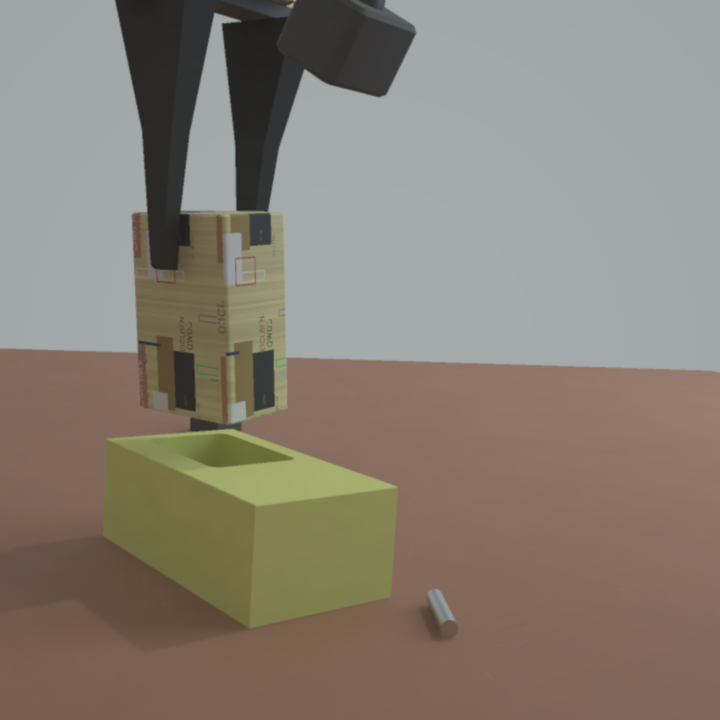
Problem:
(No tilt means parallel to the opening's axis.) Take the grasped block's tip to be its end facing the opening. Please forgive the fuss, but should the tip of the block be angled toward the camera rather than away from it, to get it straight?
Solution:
Yes
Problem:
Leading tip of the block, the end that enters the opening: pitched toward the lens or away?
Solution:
Away
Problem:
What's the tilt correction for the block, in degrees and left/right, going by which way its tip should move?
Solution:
4° left
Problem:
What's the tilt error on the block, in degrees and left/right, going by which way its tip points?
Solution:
4° right
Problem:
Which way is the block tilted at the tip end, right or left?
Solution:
Right
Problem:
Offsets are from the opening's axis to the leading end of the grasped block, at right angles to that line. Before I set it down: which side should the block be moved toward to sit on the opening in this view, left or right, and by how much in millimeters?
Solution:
Right, 3.0 millimeters
